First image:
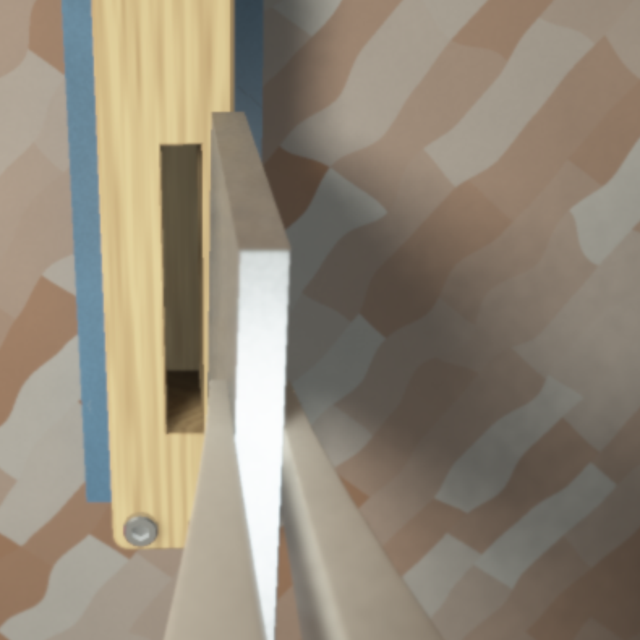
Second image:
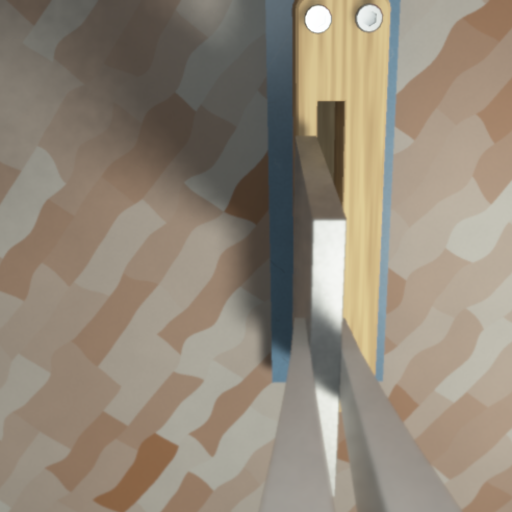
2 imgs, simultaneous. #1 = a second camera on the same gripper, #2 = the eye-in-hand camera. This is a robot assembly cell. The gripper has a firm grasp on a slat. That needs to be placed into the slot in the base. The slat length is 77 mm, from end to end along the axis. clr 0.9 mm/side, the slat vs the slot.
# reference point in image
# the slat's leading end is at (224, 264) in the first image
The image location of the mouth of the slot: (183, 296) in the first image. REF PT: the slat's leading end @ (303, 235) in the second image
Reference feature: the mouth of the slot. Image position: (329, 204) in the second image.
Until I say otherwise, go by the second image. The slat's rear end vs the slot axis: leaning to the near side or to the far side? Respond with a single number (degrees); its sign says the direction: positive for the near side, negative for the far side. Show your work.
If it were straight, the slat would be seen about 18° from end-on
It's seen about 18° from end-on
Its rear end leans 18 - 18 = 0°
Answer: 0
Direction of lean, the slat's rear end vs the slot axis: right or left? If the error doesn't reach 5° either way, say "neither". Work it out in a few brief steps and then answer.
Leading end at (303, 235)
50 mm back along its center line: (315, 308)
If it were straight, that would be at (313, 309)
The difference has a component of 1.9 px right
At about 4.83 px/mm, that's 1.9 / 4.83 = 0.4 mm
Its rear end leans asin(0.4 / 50) = 0° that way
Answer: neither
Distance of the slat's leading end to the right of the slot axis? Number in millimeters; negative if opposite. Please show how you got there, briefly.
Leading end at (303, 235), slot at (329, 204)
Gap along the axis ≈ 3.9 mm
Pushed straight in, it lands at (303, 230)
Its miss has a component of 31.1 px left
Scale that way ≈ 3.65 px/mm
Offset = 31.1 / 3.65 = 8.5 mm
Answer: -8.5
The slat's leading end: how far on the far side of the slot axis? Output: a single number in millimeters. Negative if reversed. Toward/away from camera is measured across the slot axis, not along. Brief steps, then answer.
The second image: leading end at (303, 235), slot at (329, 204)
The first image: leading end at (224, 264), slot at (183, 296)
Let g be the gap along the axis, d the offset away from the second image's camera, and s the offset to the right in the second image
s ≈ -8.5 mm
In the second image it looks 5.9 mm out along the axis: 0.28 g + 0.96 d + 0.07 s = 5.9
In the first image it looks -5.2 mm out along the axis: 0.34 g - 0.93 d + 0.14 s = -5.2
Solving: g = 3.7 mm, d = 5.7 mm
Answer: +5.7
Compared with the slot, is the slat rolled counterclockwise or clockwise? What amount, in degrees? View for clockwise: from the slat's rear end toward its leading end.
Clockwise, 1°
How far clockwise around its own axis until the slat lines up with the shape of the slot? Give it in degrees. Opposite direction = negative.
-1
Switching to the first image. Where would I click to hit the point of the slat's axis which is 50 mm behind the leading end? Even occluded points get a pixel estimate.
(242, 381)
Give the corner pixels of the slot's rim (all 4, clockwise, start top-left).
(160, 145), (202, 144), (204, 433), (166, 434)
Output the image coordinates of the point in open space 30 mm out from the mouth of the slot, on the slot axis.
(187, 361)
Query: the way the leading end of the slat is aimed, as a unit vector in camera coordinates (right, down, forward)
[0.00, -0.36, 0.93]
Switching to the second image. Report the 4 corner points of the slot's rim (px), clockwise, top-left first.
(317, 101), (344, 100), (340, 298), (315, 298)
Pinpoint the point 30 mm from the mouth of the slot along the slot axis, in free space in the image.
(339, 239)
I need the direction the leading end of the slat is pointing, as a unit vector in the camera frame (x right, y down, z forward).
[0.00, -0.36, 0.93]
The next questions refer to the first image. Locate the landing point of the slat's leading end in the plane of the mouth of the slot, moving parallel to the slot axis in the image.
(223, 257)
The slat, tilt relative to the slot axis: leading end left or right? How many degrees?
0°
